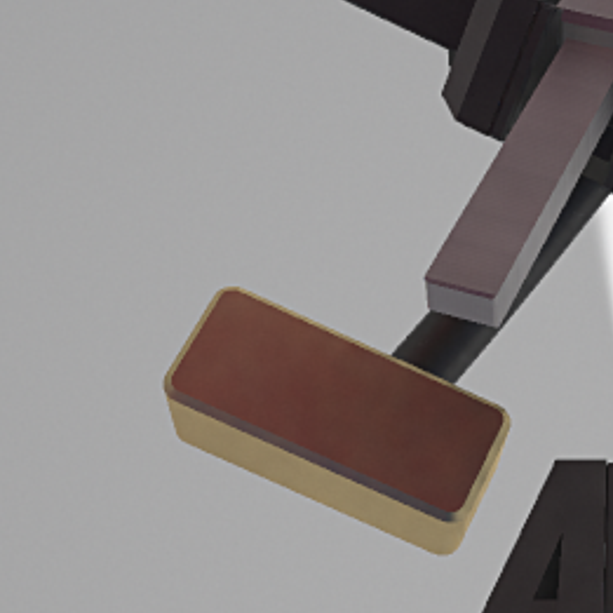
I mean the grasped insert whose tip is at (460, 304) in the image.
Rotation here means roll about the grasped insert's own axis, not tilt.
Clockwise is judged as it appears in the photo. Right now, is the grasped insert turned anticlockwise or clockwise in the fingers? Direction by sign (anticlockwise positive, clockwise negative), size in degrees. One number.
15
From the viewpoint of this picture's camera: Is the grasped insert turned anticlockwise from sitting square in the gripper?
Yes
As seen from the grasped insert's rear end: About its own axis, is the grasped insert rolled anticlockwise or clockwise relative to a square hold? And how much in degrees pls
Clockwise, 15°
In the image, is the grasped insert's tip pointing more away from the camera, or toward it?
Toward
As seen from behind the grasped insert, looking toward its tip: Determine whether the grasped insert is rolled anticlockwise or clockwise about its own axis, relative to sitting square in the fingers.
Clockwise
